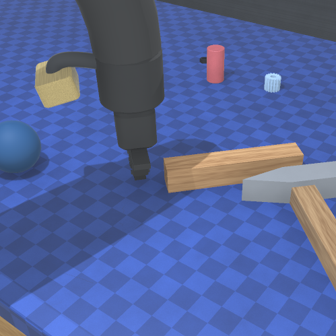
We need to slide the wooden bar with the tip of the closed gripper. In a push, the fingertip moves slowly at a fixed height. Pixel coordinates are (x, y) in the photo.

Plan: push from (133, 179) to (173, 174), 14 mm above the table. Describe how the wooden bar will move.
It slides along with almost no turn.
